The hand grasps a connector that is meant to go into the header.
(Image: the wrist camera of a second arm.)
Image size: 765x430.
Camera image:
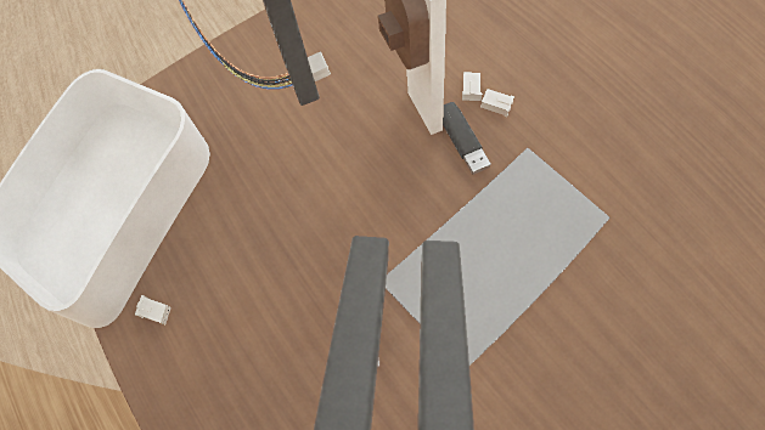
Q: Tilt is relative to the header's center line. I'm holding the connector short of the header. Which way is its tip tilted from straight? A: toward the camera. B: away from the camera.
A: A

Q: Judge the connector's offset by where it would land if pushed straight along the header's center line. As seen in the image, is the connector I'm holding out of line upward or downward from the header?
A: downward
